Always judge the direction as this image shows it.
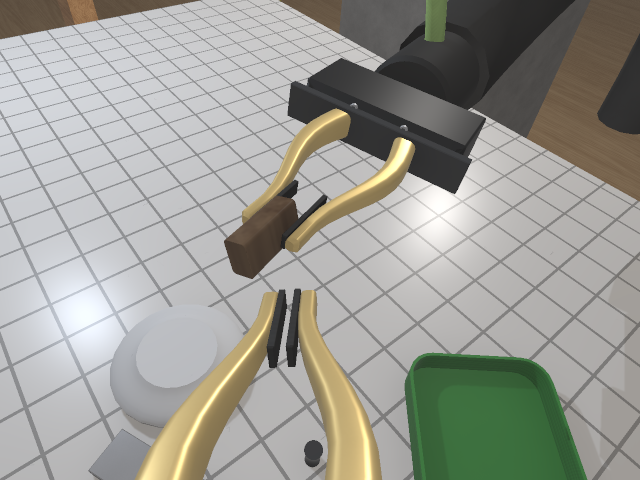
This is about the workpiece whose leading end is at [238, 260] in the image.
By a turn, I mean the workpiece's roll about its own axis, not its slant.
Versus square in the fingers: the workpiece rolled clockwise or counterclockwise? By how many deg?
19 degrees counterclockwise
